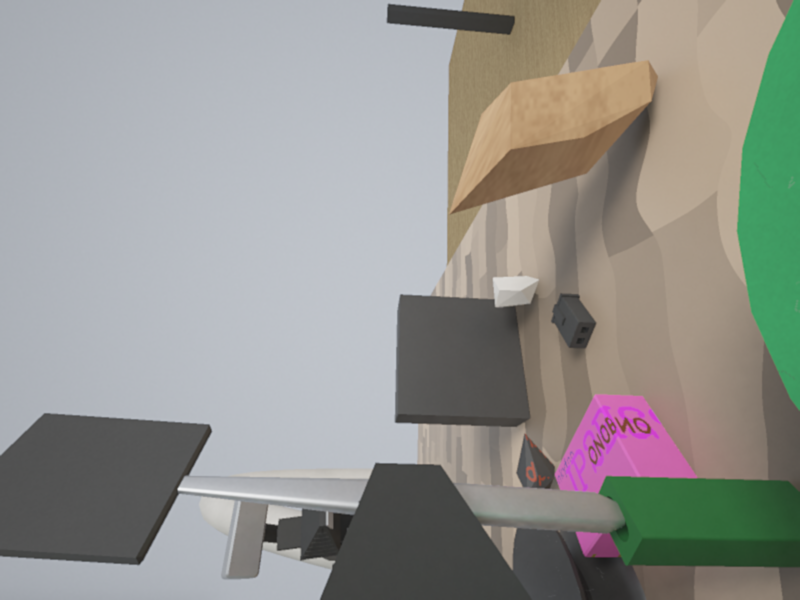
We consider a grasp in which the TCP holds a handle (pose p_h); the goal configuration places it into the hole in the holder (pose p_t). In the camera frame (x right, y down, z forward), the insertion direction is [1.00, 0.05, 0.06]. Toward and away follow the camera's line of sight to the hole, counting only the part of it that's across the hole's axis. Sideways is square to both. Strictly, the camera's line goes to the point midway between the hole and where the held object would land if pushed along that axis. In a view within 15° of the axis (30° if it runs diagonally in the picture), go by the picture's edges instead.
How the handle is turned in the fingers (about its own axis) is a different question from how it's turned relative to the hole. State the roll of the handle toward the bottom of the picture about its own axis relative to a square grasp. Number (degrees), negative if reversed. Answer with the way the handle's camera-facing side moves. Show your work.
Across its leading end, its midline runs from (613, 502) to (624, 525)
Square in the fingers, that would run from (613, 502) to (624, 525)
So it's rolled about 0°
So: 0

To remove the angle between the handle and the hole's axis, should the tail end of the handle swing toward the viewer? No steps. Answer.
yes

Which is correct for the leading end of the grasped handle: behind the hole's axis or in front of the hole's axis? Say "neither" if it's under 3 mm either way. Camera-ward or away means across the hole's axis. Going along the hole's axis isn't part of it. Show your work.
Leading end at (618, 513), hole at (615, 518)
Gap along the axis ≈ 0.3 mm
Pushed straight in, it lands at (620, 513)
Its miss has a component of 5.3 px toward the viewer
Scale that way ≈ 2.61 px/mm
Offset = 5.3 / 2.61 = 2.0 mm
So: neither

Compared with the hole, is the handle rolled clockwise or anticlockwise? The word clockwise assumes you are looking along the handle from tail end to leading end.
clockwise

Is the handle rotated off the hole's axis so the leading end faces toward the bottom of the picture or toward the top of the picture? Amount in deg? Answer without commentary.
down, 2°

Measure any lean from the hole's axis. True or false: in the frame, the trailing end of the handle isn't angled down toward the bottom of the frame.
True
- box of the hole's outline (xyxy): [604, 496, 628, 542]
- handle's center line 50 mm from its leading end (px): (381, 497)
